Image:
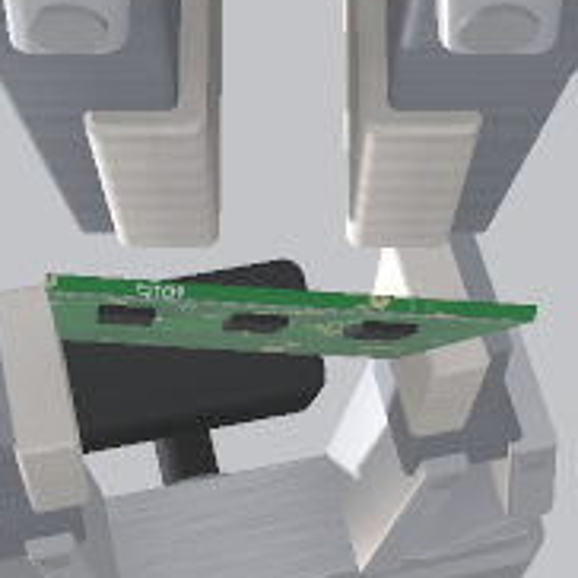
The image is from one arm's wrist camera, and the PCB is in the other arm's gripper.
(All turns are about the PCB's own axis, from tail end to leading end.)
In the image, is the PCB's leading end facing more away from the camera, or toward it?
Toward
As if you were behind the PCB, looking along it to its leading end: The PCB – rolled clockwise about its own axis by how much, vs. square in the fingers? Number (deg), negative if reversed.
-14
